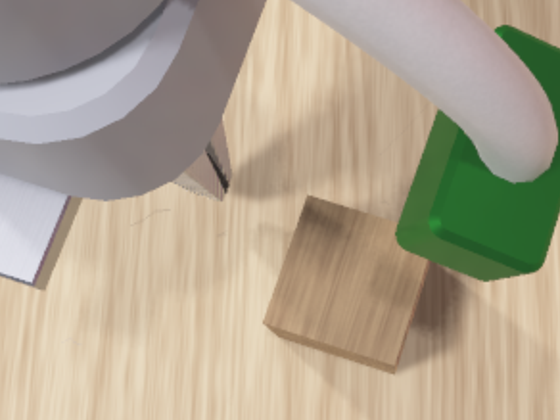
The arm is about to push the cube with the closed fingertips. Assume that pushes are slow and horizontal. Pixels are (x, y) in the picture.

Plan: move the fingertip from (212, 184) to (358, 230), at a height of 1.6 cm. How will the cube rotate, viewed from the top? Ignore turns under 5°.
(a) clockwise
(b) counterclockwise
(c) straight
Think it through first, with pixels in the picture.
In the picture, it goes mostly right.
The center of mass is at (353, 288).
The push's line passes above the center of mass.
Pushing right, above the center of mass, turns it clockwise.
Answer: a
